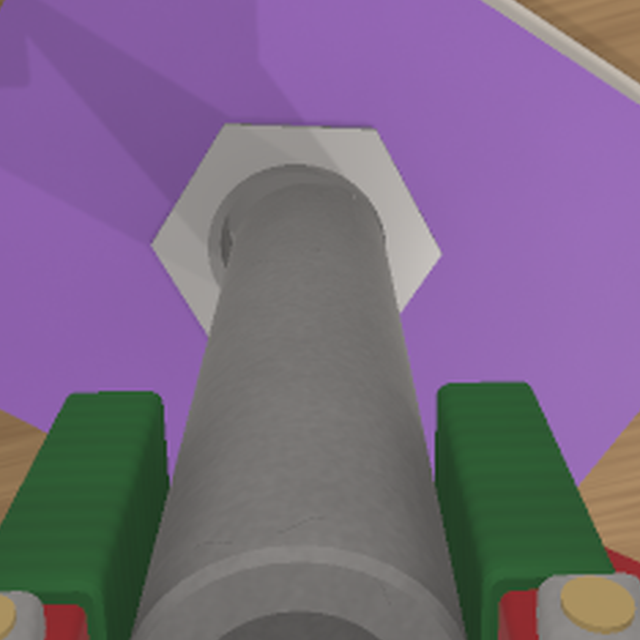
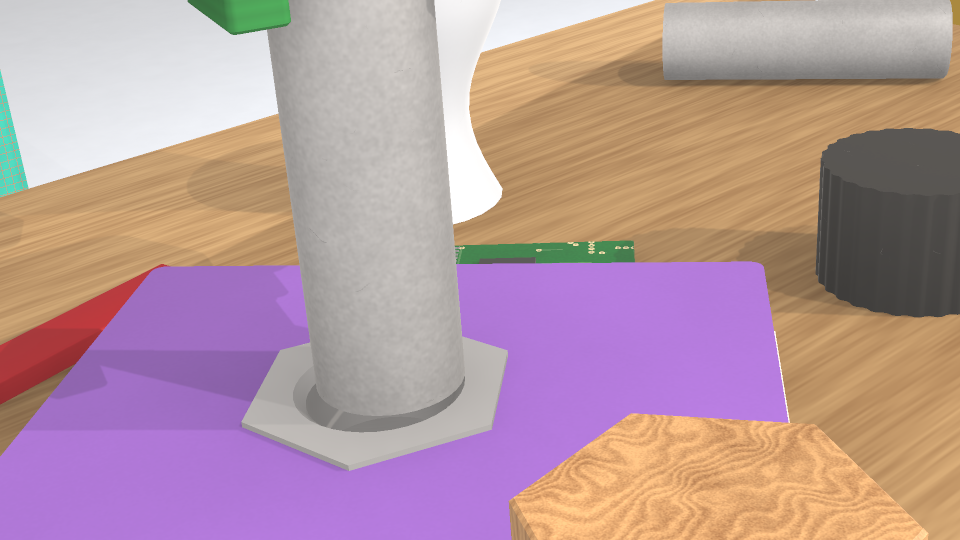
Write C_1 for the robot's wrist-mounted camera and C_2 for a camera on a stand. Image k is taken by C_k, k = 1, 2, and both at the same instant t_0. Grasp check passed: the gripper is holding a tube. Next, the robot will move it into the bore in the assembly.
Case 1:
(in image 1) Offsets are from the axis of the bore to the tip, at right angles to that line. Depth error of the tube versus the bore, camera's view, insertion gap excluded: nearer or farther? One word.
farther
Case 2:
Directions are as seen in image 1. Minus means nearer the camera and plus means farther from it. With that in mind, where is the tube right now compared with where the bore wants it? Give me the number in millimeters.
+1 mm
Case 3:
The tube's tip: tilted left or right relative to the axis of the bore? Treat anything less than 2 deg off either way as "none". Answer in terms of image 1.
none
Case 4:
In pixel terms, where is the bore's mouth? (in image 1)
(297, 249)
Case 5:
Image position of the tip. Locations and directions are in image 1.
(308, 257)
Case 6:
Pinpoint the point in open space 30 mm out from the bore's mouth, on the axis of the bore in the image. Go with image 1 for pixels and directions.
(290, 325)
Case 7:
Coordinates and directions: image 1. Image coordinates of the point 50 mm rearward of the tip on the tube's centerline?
(305, 406)
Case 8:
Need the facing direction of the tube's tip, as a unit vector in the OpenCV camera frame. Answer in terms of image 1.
[-0.03, -0.29, 0.96]
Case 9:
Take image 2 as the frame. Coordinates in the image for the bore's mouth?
(379, 384)
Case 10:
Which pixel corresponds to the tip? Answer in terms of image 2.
(390, 376)
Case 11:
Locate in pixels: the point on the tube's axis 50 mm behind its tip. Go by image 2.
(361, 107)
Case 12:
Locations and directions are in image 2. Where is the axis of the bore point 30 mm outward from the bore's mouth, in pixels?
(360, 231)
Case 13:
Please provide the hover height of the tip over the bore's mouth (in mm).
1 mm
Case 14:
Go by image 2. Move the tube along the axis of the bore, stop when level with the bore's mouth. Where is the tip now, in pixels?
(391, 383)
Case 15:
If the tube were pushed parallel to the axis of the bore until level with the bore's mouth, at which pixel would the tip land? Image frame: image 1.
(309, 254)
